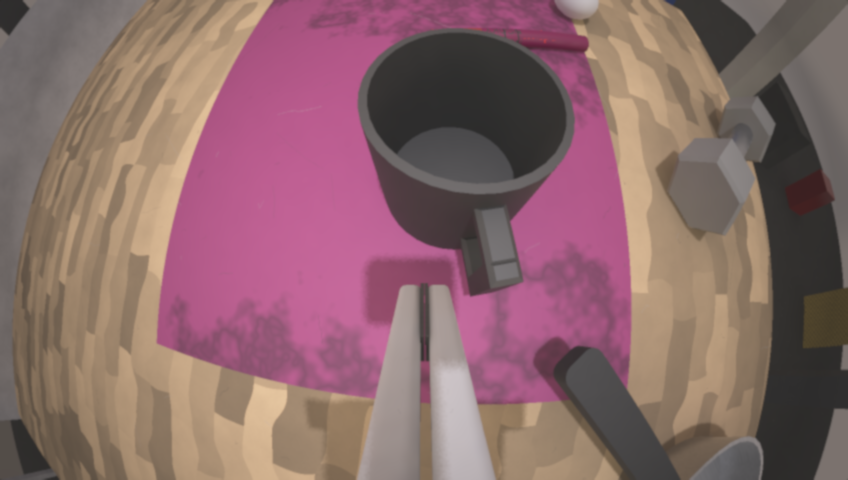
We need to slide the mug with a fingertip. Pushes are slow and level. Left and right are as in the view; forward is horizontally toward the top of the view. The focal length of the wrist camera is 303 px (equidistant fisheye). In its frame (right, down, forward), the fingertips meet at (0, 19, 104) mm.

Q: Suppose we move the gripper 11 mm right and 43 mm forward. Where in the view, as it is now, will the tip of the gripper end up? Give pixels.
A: (453, 181)

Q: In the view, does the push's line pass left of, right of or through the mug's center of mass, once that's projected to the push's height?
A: Through it

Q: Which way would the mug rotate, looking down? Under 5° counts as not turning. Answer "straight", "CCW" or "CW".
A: straight
